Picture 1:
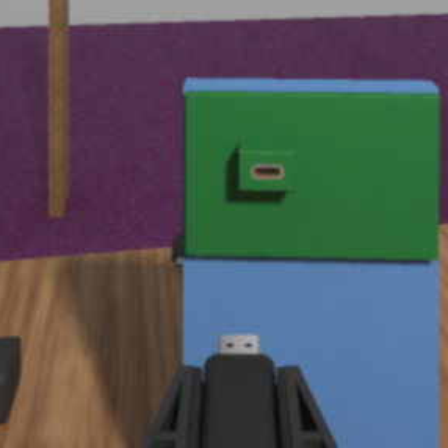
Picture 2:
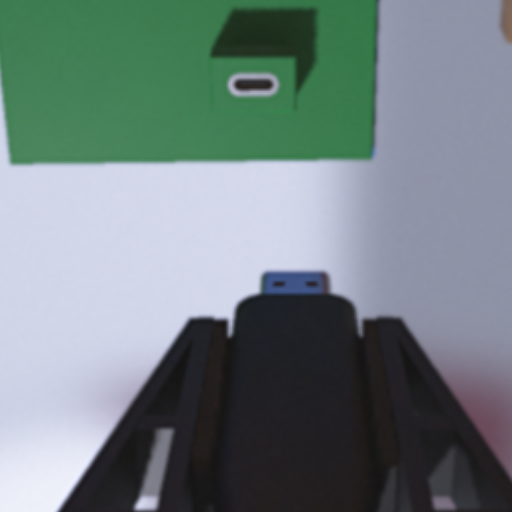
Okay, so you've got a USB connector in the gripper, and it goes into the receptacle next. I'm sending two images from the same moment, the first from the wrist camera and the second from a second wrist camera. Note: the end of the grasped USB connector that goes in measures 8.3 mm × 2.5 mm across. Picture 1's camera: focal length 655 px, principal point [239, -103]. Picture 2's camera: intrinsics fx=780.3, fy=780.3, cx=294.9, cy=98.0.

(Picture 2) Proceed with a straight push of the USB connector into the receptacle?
Not yet. Swing the USB connector's back end 2.1 deg to the right, pivoting on its tip. Move the USB connector 6 mm to the left. Then push it straight in.
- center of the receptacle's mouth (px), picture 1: [267, 171]
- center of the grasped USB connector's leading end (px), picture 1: [239, 340]
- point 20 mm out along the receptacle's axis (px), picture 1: [267, 200]
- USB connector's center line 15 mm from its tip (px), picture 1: [239, 398]
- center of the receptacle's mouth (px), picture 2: [253, 84]
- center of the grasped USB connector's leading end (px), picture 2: [295, 278]
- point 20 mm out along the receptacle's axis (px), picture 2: [251, 114]
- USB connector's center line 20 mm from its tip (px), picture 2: [295, 391]
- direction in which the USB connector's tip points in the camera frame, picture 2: [0.00, -0.30, 0.95]
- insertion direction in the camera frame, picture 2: [-0.04, -0.30, 0.95]
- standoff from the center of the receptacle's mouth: 80 mm
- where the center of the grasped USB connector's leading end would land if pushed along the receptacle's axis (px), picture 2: [281, 86]
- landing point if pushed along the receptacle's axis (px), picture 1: [248, 170]

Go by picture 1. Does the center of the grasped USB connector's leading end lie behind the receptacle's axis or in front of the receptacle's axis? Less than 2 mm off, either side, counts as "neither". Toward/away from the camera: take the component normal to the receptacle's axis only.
neither
